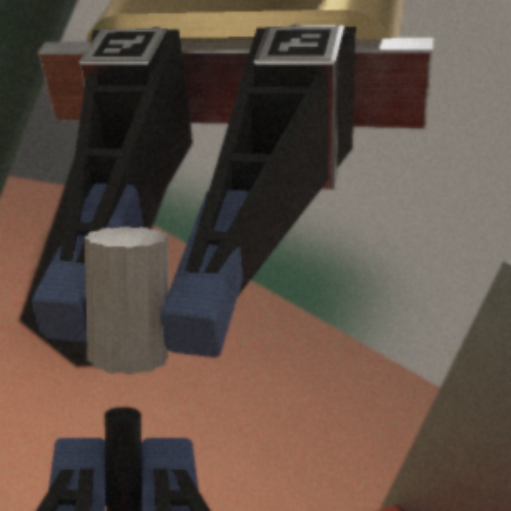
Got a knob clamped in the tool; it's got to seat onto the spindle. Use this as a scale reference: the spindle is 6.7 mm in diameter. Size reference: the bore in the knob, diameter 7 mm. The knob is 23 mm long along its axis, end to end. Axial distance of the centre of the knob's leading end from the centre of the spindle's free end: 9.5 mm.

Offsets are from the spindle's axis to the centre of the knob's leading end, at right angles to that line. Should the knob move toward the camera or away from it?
toward
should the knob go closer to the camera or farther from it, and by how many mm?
closer to the camera, 3 mm
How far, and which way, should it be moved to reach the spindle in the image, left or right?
1 mm left
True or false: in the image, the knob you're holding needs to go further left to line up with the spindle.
True
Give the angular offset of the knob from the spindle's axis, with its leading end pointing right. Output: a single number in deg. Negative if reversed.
0
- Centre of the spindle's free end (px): (122, 414)
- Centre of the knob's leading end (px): (127, 358)
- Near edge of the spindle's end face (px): (122, 423)
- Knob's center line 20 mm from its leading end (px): (126, 251)
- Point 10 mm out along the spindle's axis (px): (122, 363)
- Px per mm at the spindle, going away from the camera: 2.5
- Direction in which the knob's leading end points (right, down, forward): [0.01, 0.96, 0.28]
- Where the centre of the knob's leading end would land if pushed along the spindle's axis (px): (128, 406)
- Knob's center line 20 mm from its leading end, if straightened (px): (126, 251)
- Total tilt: 0°
